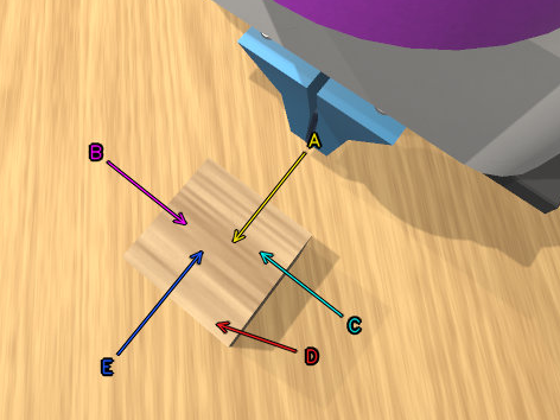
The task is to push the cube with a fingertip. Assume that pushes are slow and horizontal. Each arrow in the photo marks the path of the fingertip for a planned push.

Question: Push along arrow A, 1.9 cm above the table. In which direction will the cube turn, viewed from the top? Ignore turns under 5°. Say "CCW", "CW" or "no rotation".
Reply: no rotation
